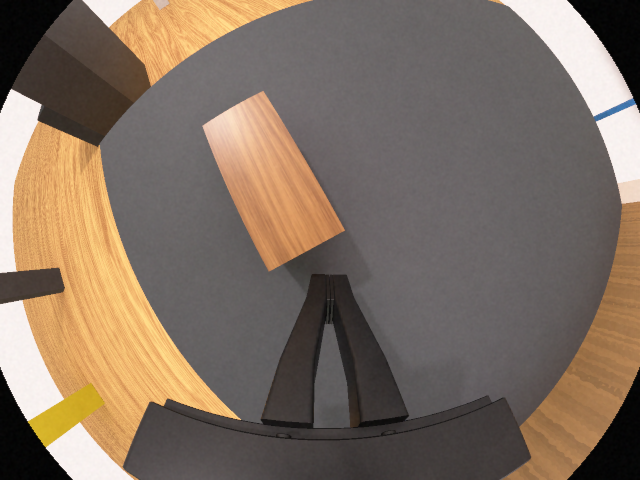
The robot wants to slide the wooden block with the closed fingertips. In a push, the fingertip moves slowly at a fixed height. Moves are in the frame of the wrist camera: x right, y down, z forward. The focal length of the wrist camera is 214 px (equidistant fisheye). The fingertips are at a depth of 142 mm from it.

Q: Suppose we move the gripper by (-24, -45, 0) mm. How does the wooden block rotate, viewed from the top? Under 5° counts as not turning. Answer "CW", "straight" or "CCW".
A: straight

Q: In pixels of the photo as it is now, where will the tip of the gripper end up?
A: (292, 219)

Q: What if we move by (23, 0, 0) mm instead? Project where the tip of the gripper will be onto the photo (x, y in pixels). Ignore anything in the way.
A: (362, 286)

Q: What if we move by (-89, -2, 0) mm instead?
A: (208, 279)

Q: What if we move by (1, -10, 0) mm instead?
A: (329, 271)
